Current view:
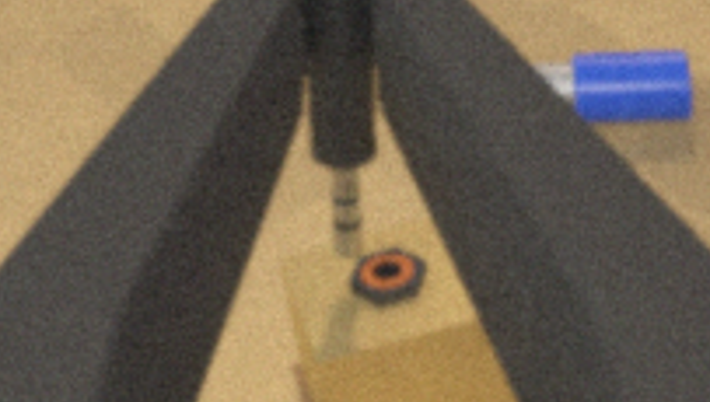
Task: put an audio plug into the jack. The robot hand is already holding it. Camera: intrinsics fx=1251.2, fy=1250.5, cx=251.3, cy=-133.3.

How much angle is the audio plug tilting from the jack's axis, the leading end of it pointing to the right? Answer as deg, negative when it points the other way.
-7
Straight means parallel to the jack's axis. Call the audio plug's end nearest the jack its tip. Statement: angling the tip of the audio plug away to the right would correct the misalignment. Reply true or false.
true
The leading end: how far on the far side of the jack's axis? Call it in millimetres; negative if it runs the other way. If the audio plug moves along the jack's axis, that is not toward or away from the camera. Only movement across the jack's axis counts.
0.5
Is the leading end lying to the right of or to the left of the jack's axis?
left
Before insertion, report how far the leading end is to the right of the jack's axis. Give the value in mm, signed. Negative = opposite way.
-4.3
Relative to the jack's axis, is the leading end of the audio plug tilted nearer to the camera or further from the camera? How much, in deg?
0°
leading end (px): [348, 253]
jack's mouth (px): [387, 270]
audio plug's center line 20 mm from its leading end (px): [341, 106]
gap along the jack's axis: 3.0 mm
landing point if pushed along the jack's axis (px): [352, 274]
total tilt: 7°
